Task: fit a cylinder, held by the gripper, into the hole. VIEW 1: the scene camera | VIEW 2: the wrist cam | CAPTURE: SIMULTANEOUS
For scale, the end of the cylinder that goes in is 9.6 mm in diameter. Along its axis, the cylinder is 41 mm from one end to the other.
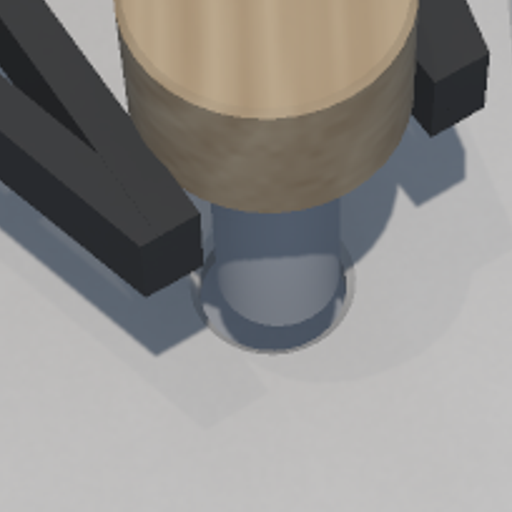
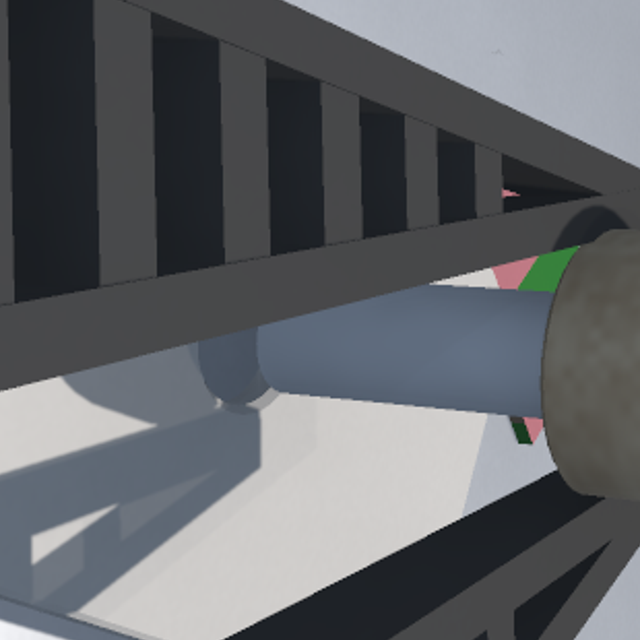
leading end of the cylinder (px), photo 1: (278, 270)
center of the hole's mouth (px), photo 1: (272, 280)
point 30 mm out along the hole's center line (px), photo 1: (266, 72)
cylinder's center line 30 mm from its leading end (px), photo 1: (269, 70)
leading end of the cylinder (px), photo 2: (293, 334)
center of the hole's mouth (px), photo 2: (253, 333)
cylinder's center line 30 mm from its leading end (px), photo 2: (628, 361)
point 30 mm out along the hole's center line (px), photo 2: (577, 352)
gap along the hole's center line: 3.3 mm
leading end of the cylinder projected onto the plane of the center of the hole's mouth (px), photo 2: (261, 332)
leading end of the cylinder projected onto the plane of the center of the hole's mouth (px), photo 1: (278, 290)

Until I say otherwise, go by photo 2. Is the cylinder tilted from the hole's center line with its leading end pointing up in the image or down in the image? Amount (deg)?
up, 1°

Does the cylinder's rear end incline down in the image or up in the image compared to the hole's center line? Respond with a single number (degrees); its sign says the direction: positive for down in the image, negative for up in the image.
1

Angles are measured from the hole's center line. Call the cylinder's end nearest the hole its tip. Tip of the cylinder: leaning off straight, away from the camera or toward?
Toward

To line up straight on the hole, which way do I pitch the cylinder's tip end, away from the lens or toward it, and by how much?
Away from the lens, 2°

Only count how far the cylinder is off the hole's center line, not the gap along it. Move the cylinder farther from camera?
No
